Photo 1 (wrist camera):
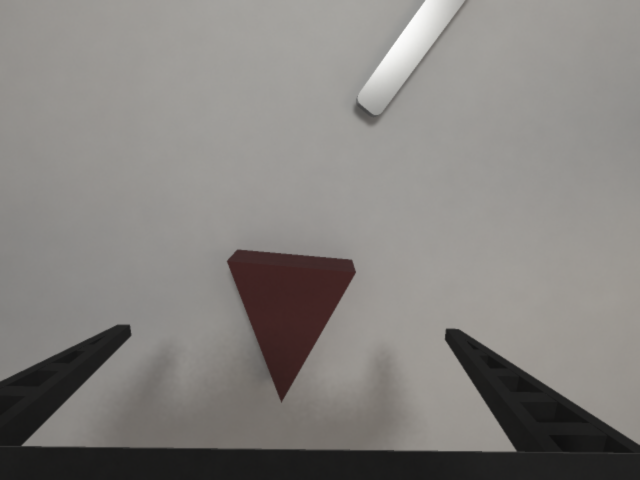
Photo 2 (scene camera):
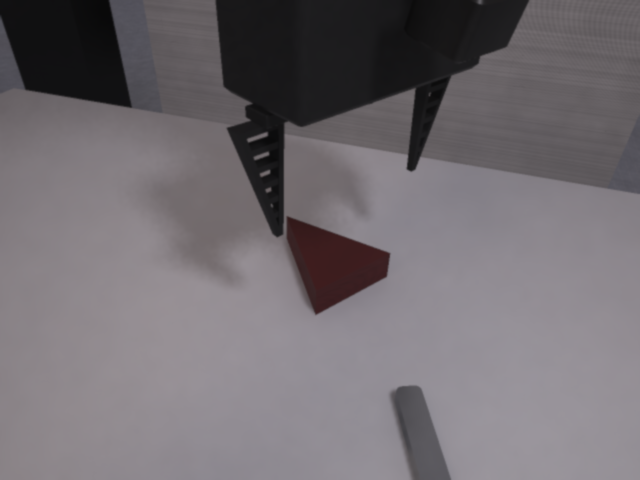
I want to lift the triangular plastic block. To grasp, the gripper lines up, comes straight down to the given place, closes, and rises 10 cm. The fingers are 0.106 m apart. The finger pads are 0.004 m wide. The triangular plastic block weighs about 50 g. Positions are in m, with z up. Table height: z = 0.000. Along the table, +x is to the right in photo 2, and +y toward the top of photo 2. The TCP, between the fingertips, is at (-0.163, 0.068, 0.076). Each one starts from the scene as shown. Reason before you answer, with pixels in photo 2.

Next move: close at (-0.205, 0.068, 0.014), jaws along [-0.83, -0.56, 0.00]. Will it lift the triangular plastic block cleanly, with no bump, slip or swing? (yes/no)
Open fingertips: (207, 307) and (345, 251)
Their height above the table: 0.014 m
Way in: a finger hits the triangular plastic block at (344, 241).
Answer: no

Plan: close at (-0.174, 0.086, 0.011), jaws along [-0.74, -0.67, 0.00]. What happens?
Open fingertips: (267, 298) and (379, 234)
Their height above the table: 0.011 m
Way in: clear.
The fingers overlap it by 0.011 m from their tips.
Width at the pads: 0.044 m
Once gripped, the pads press on it about 20° from head-on.
Weight: about 50 g
Center of mass: (329, 262), 0.001 m horizontally from the middle of where it's gripped
The pads can hold that.
Answer: It's held firmly, and lifts cleanly.

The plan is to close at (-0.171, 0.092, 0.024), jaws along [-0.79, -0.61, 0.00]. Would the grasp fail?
Open fingertips: (268, 273) and (387, 218)
Their height above the table: 0.024 m
Way in: clear.
Between the pads: nothing. They close 0.003 m short of it.
Answer: Yes

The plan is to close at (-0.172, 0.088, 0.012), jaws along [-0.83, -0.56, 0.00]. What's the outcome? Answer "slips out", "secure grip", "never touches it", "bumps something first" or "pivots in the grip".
Open fingertips: (264, 288) and (389, 237)
Their height above the table: 0.012 m
Way in: clear.
The fingers overlap it by 0.009 m from their tips.
Width at the pads: 0.044 m
Once gripped, the pads press on it about 20° from head-on.
Weight: about 50 g
Center of mass: (329, 262), 0.001 m horizontally from the middle of where it's gripped
The pads can hold that.
Answer: secure grip

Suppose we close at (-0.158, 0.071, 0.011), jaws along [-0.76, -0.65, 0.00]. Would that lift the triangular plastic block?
Open fingertips: (289, 313) and (405, 248)
Their height above the table: 0.011 m
Way in: clear.
The fingers overlap it by 0.010 m from their tips.
Width at the pads: 0.062 m
Once gripped, the pads press on it about 20° from head-on.
Weight: about 50 g
Center of mass: (329, 262), 0.023 m horizontally from the middle of where it's gripped
The pads can hold that.
Answer: Yes
